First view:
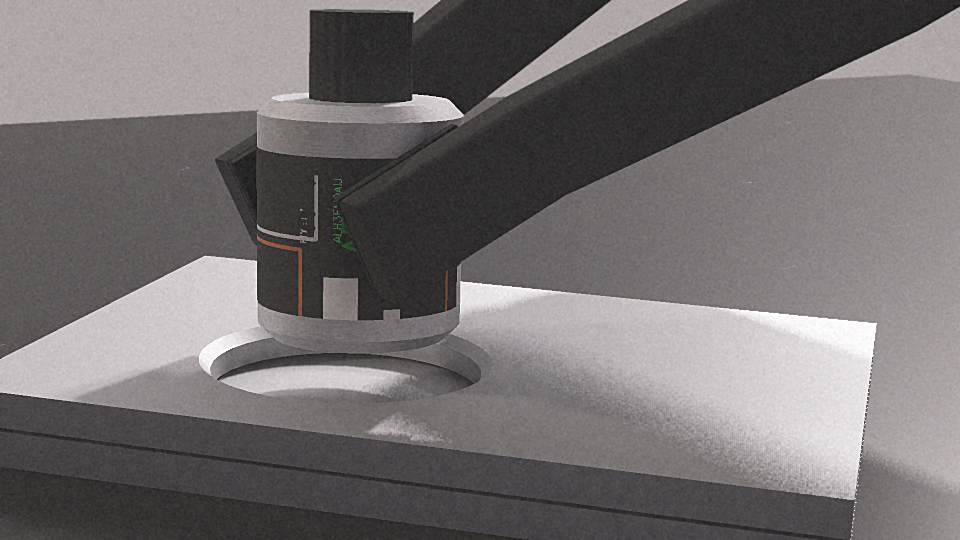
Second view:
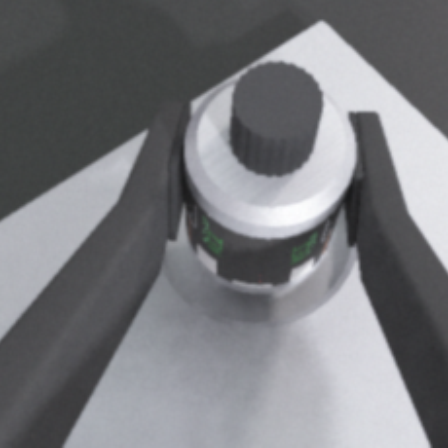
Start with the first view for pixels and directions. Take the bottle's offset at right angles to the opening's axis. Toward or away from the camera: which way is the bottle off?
Away from the camera
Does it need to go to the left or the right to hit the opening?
left
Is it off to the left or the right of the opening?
right
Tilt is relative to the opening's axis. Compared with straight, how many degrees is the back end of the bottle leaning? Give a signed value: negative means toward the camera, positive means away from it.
+3°
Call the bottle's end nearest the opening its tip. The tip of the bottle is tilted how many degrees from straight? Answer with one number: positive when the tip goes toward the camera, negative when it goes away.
+3°
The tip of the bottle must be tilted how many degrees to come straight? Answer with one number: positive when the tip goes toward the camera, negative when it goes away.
-3°
